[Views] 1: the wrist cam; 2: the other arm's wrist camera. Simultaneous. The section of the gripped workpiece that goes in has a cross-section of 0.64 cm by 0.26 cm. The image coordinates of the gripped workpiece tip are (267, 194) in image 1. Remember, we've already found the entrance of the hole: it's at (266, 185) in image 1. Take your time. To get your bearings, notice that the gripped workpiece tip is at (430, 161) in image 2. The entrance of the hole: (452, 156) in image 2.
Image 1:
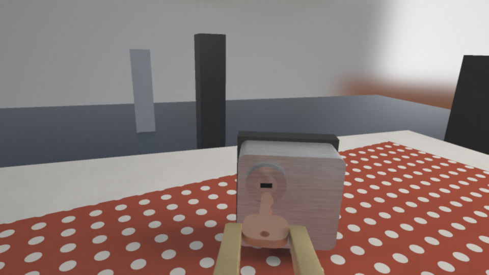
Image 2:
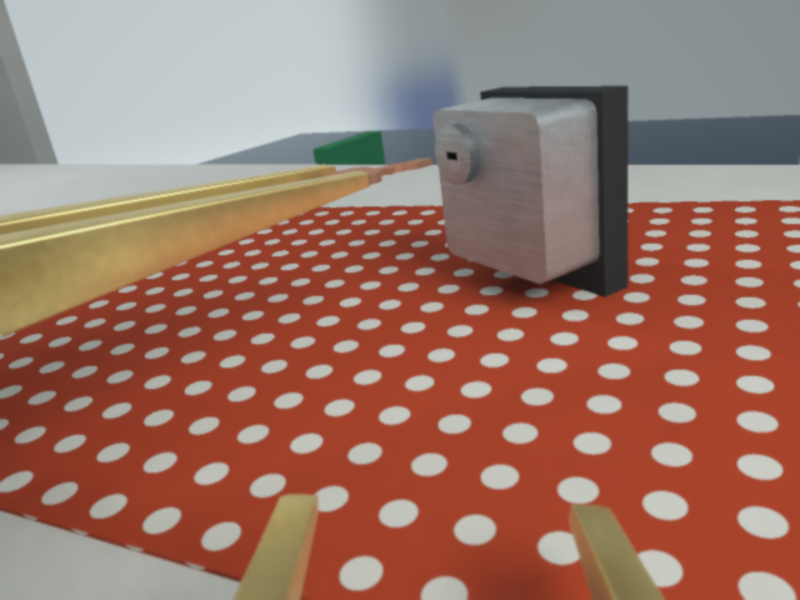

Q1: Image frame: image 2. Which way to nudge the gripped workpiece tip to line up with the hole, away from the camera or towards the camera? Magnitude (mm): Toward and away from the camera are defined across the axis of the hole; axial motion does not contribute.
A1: 0.6 mm away

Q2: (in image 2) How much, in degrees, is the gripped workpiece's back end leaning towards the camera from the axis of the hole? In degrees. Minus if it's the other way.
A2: -3

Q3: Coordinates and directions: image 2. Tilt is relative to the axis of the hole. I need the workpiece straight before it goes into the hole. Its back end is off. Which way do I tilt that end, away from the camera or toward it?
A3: Toward the camera.

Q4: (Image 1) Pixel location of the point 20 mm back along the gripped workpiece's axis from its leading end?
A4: (266, 213)

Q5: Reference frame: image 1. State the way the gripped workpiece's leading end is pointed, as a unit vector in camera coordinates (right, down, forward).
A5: [0.11, -0.26, 0.96]

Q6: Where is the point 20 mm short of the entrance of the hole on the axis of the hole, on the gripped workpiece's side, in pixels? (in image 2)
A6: (409, 167)

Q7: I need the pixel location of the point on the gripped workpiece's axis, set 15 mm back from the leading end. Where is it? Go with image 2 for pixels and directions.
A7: (397, 168)

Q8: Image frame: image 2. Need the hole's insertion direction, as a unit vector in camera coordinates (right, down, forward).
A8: [0.84, -0.31, 0.45]

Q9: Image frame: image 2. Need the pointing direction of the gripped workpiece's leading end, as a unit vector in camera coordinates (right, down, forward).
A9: [0.87, -0.27, 0.41]

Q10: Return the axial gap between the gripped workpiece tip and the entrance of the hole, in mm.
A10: 10.6

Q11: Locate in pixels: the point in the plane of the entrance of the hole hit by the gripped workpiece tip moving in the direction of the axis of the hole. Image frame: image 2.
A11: (452, 155)

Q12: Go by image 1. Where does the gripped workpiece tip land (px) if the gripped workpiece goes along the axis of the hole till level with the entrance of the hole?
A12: (267, 185)
